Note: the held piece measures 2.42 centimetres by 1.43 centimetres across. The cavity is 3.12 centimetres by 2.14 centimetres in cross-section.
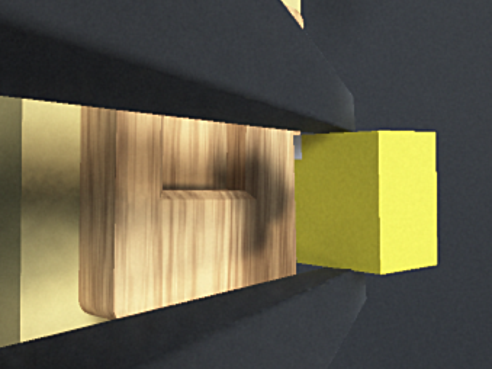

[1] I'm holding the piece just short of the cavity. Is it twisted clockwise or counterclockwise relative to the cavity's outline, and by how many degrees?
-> Counterclockwise, 3 degrees.
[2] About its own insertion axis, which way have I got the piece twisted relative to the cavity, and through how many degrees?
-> Counterclockwise, through 3 degrees.
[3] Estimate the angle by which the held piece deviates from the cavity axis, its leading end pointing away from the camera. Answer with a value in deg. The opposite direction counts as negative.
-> 6
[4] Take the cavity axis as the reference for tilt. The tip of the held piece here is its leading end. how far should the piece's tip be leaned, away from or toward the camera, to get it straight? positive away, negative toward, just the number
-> -6°
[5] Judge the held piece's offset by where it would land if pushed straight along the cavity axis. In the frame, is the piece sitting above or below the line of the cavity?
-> Below
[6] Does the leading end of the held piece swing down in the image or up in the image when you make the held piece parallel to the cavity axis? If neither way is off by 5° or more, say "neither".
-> neither
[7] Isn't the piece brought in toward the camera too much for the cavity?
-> No
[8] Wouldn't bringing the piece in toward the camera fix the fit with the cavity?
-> Yes
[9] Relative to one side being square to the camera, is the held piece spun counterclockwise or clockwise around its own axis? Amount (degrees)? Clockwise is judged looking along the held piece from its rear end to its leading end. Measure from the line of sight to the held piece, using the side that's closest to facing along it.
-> Counterclockwise, 4°
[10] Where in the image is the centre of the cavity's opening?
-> (213, 117)
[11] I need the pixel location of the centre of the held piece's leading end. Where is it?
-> (323, 197)
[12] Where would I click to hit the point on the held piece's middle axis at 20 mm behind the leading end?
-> (396, 200)
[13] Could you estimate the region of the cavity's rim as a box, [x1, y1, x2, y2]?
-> [167, 34, 253, 191]
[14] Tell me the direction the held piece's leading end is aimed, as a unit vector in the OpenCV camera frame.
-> [-0.74, -0.04, 0.67]
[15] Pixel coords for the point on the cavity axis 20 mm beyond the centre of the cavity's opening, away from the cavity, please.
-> (277, 115)
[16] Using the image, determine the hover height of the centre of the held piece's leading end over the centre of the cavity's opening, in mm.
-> 28.3 mm
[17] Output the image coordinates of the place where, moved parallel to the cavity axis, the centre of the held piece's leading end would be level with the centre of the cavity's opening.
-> (230, 191)
